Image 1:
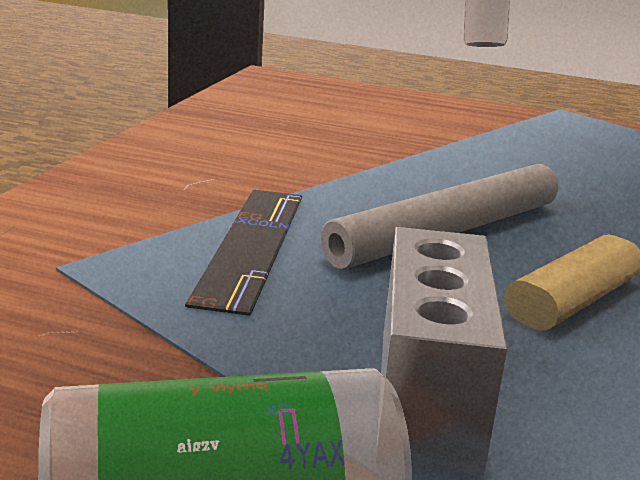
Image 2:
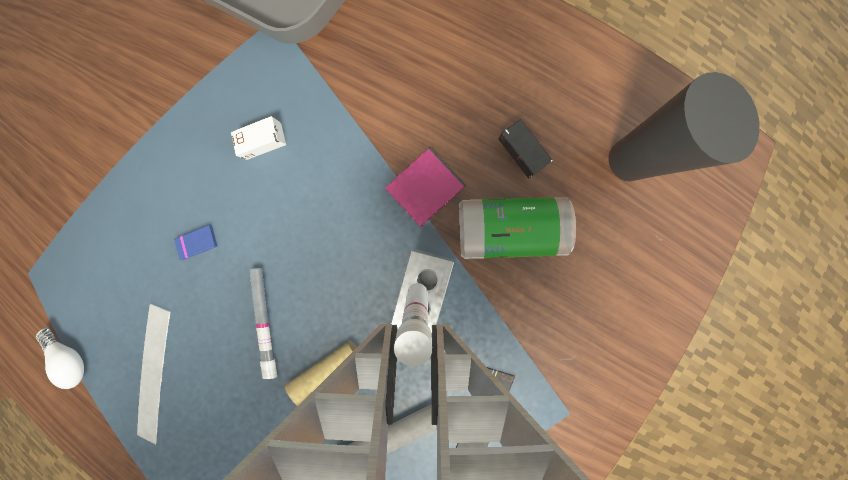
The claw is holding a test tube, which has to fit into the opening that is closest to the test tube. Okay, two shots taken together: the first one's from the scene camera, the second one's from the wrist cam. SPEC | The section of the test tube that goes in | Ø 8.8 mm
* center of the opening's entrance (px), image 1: (443, 309)
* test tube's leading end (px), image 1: (485, 44)
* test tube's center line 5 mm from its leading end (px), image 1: (486, 19)
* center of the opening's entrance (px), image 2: (427, 280)
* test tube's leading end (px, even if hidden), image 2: (417, 292)
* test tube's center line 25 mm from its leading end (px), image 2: (416, 306)
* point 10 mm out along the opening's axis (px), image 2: (426, 282)
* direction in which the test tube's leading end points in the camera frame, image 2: [0.00, -0.12, 0.99]
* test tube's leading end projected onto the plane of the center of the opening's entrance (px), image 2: (425, 280)
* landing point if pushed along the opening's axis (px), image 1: (446, 310)

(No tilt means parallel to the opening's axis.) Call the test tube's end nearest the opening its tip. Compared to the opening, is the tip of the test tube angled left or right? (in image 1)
Right.

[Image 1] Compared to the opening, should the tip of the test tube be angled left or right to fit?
Left.

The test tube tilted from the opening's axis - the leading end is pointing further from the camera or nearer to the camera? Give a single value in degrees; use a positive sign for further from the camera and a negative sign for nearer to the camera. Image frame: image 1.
-4
